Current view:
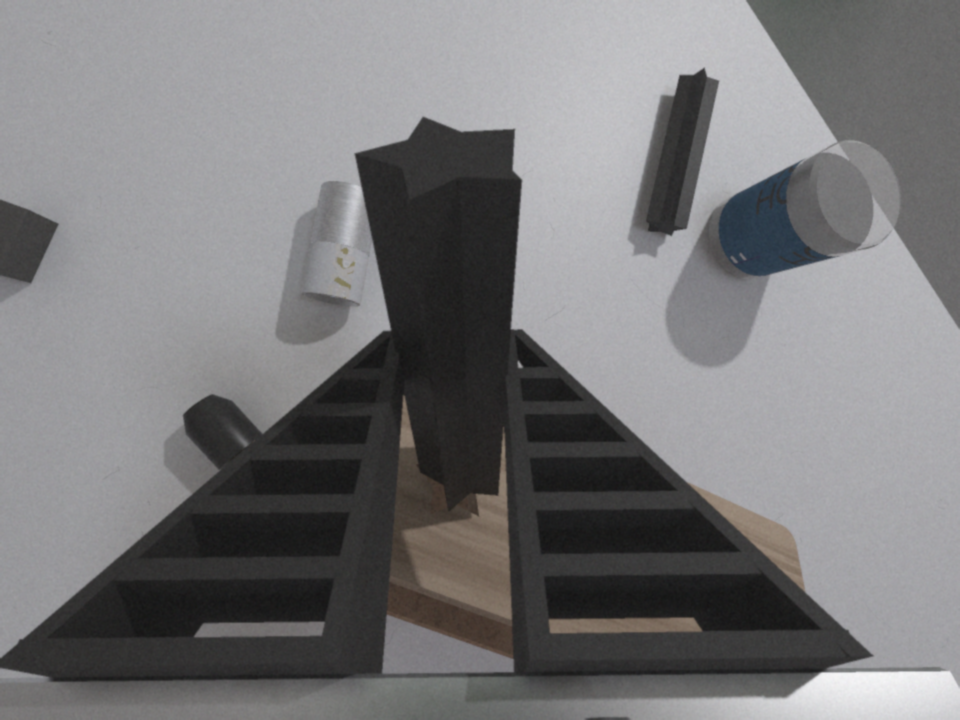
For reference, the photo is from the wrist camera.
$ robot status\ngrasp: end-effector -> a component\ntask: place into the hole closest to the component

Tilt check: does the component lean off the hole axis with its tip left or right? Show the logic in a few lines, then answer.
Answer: Tip at (462, 472)
50 mm back along its center line: (455, 343)
If it were straight, that would be at (563, 379)
The difference has a component of 99.1 px left
At about 5.17 px/mm, that's 99.1 / 5.17 = 19.2 mm
Its back end leans asin(19.2 / 50) = 23° that way, so its tip points right
=> right

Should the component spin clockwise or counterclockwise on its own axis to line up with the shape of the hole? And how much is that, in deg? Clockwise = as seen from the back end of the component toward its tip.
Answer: clockwise, 14°

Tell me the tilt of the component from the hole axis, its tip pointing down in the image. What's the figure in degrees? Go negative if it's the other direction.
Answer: 6
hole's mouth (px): (454, 480)
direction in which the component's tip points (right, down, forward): [0.00, 0.65, 0.76]
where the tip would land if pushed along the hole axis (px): (454, 480)
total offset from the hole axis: 0.1 mm
